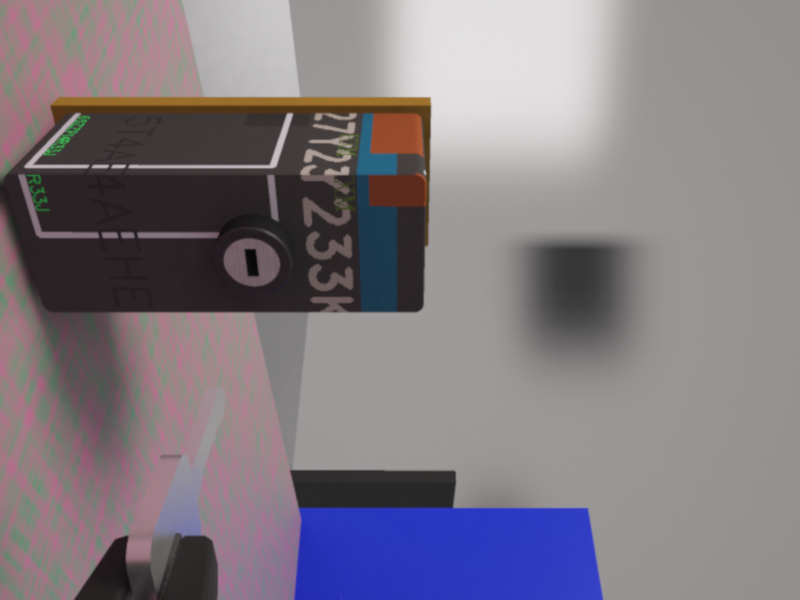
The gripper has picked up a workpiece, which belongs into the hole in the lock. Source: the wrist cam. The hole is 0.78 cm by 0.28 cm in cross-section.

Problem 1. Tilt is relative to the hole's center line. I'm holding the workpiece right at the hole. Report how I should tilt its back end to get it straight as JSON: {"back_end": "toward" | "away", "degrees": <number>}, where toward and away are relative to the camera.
{"back_end": "away", "degrees": 3}

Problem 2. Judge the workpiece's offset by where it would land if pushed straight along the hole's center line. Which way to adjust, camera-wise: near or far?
Near.
